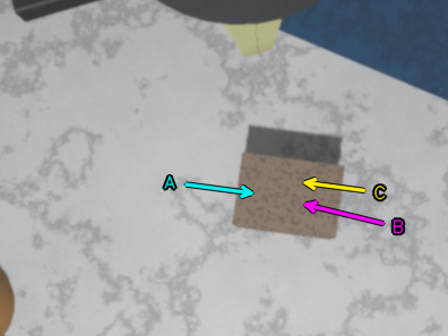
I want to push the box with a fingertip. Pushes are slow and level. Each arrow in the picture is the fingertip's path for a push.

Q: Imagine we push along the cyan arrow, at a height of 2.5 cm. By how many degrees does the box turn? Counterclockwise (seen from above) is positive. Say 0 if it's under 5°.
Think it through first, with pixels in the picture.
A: The push goes from [186, 184] to [251, 193].
In the picture, it goes mostly right.
The center of mass is at [288, 198].
The push's line passes through the center of mass.
Pushing right, through the center of mass, slides it with almost no turn.
Answer: 0
